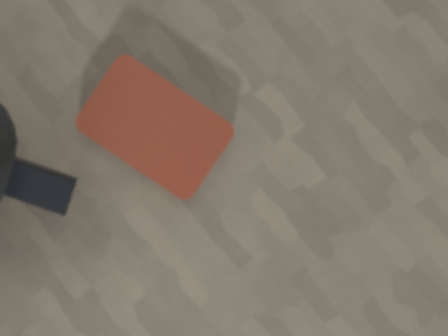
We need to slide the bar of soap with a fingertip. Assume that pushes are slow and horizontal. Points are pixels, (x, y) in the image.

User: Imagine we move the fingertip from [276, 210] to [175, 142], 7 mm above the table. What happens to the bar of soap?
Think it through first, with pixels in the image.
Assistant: In the image, it goes mostly left.
The center of mass is at [154, 127].
The push's line passes through the center of mass.
Pushing left, through the center of mass, slides it with almost no turn.
Answer: It slides along with almost no turn.
